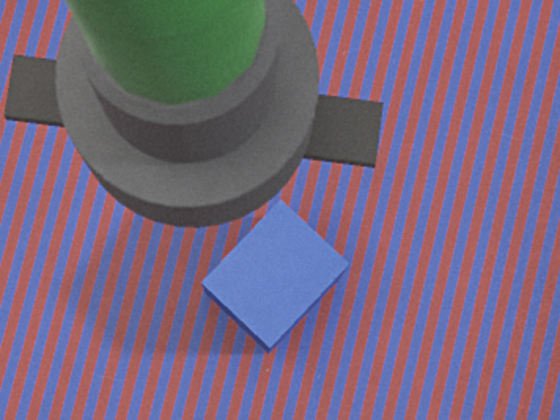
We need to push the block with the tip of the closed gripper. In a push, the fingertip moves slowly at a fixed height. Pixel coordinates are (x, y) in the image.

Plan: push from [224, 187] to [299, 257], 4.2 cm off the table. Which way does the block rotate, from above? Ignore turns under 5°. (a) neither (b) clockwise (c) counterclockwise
b
